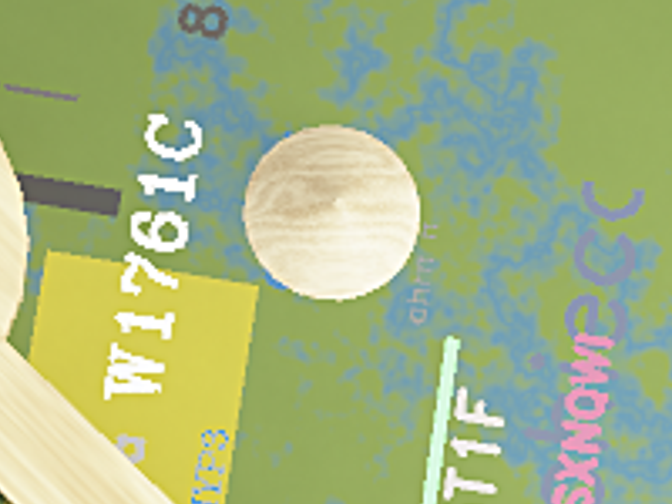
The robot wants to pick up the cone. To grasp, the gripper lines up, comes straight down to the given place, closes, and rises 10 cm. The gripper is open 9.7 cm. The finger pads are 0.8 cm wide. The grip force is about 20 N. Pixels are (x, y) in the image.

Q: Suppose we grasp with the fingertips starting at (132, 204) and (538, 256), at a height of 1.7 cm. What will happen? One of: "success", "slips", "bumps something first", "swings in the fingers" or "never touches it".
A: never touches it
